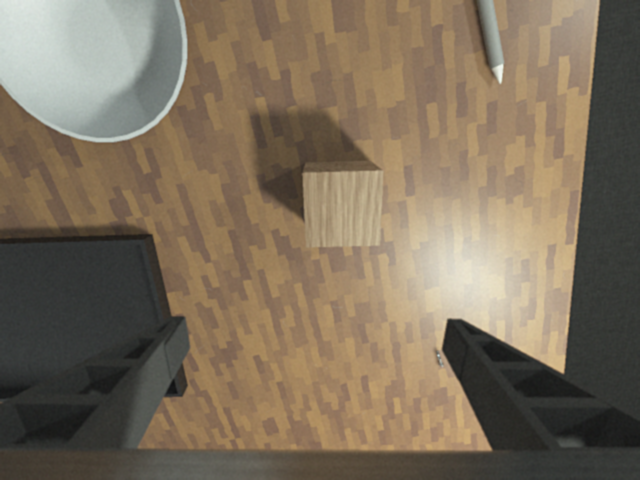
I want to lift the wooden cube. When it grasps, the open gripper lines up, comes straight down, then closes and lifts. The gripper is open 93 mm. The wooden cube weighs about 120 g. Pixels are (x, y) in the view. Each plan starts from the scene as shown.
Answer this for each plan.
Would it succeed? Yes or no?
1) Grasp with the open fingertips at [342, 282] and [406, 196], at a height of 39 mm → No
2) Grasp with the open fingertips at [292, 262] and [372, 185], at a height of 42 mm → No
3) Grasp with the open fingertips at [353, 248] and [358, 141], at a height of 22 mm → Yes
